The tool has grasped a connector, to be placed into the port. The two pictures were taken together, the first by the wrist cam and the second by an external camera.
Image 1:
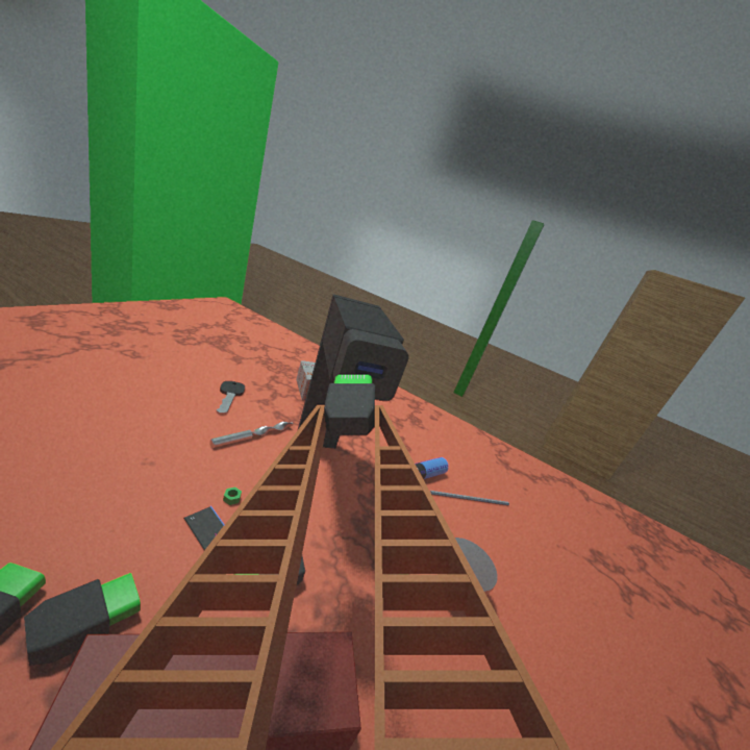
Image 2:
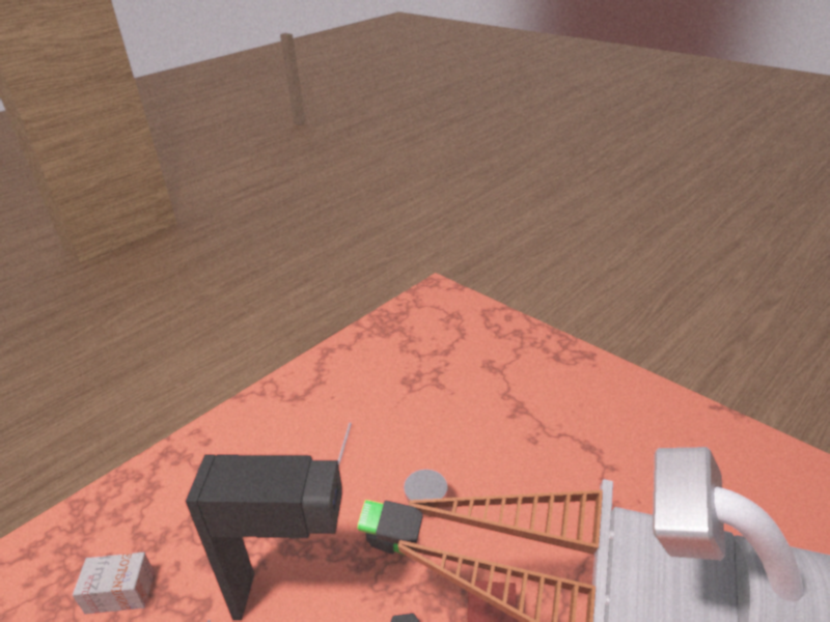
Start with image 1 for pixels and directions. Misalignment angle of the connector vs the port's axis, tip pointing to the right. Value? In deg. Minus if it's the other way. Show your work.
Tip at (353, 381)
30 mm back along its center line: (349, 419)
If it were straight, that would be at (364, 417)
The difference has a component of 15.2 px to the left
At about 2.5 px/mm, that's 15.2 / 2.5 = 6.1 mm
Its rear end leans asin(6.1 / 30) = 12° that way, so its tip points to the right
=> 12
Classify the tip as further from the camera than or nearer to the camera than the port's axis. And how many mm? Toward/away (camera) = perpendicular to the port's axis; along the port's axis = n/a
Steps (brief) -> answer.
Image 1: tip at (353, 381), port at (370, 370)
Image 2: tip at (362, 514), port at (336, 497)
Let g be the gap along the axis, d the offset away from image 1's camera, and s the offset to the right in image 1
s ≈ -10.1 mm
In image 1 it looks 1.7 mm out along the axis: 0.49 g + 0.87 d + 0.05 s = 1.7
In image 2 it looks 15.4 mm out along the axis: 0.98 g + 0.18 d + 0.01 s = 15.4
Solving: g = 17.1 mm, d = -7.1 mm
=> Nearer, 7.1 mm
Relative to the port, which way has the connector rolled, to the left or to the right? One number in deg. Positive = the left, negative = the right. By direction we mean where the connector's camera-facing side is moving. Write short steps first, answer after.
Across its tip, its midline runs from (335, 381) to (371, 381)
Matched to the port, that would run from (336, 376) to (370, 386)
So it's rolled about 18° to the left
=> 18
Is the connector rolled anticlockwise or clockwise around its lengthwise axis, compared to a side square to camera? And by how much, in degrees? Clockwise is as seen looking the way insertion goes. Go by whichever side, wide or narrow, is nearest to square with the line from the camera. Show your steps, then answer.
Across its tip, its midline runs from (335, 381) to (371, 381)
Square to the camera, that would run from (335, 379) to (371, 383)
So it's rolled about 7° anticlockwise
=> Anticlockwise, 7°
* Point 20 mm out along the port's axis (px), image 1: (378, 389)
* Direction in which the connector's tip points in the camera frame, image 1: [0.00, -0.49, 0.87]
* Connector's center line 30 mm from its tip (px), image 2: (412, 526)
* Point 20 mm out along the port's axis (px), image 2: (369, 497)
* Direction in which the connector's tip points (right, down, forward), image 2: [-0.97, -0.17, 0.16]
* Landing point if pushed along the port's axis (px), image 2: (332, 514)
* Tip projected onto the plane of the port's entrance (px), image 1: (348, 366)
